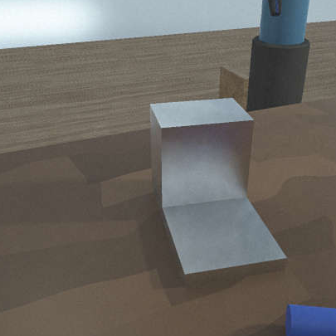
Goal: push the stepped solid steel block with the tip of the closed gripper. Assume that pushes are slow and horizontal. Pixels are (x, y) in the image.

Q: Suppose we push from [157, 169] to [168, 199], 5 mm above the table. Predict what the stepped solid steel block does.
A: It slides, and turns counterclockwise by about 25° (seen from above).
